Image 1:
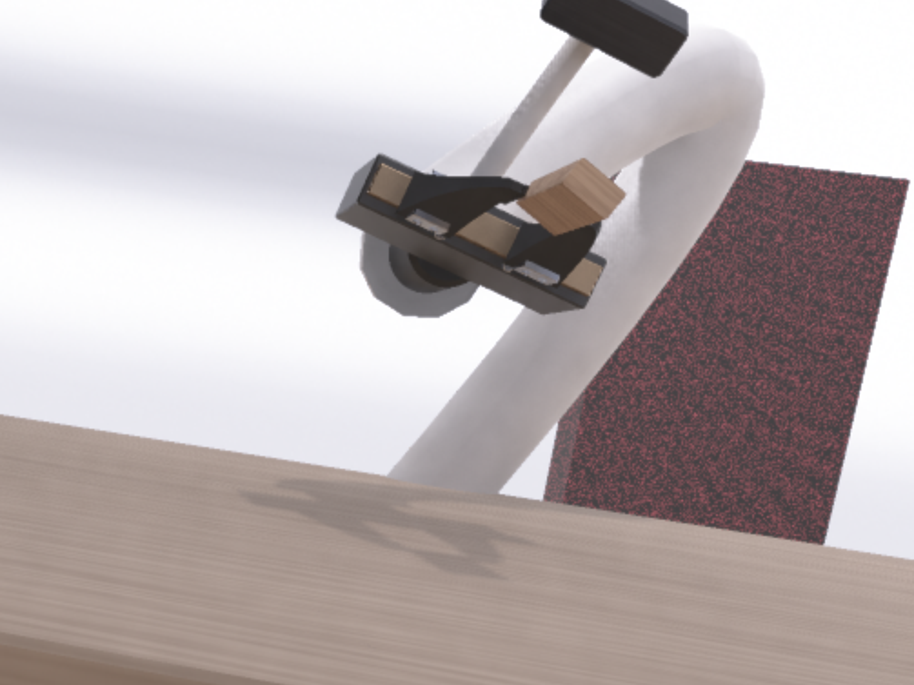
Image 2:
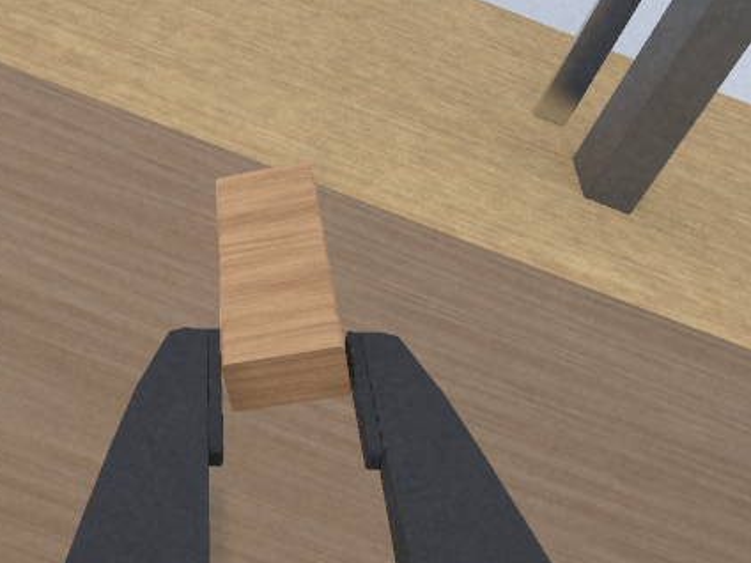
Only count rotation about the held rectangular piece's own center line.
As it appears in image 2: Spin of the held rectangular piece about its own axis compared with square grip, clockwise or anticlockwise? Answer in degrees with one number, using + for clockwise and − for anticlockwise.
-14
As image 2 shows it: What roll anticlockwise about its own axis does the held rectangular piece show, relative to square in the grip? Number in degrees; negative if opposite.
+14
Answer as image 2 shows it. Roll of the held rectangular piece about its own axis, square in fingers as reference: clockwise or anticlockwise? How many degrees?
14 degrees anticlockwise
